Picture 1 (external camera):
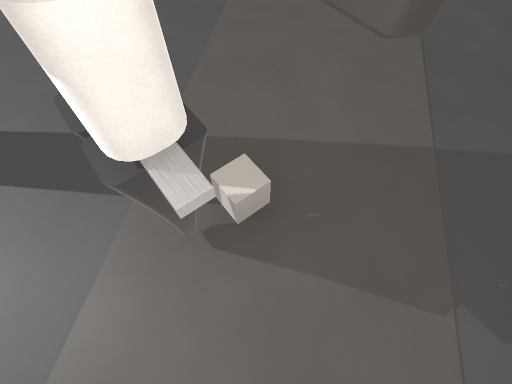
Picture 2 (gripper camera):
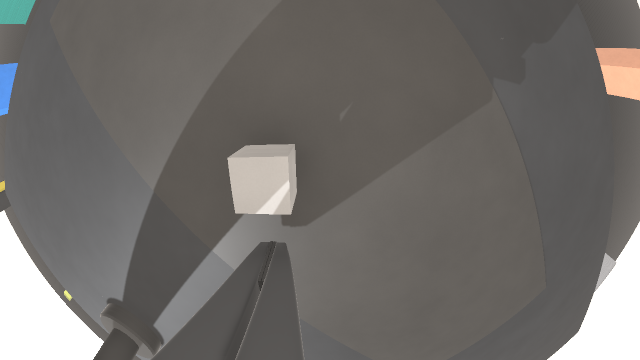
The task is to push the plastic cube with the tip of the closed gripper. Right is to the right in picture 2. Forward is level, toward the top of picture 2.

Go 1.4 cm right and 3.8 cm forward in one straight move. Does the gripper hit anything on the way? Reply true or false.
true
